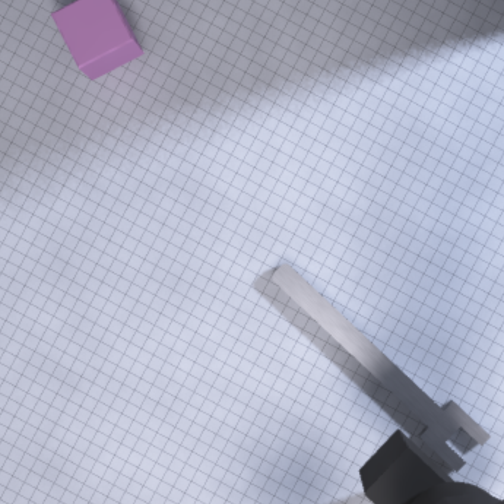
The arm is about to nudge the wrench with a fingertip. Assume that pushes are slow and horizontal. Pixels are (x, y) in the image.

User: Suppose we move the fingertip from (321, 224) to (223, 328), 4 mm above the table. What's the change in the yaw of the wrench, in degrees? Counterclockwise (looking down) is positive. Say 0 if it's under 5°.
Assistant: 23
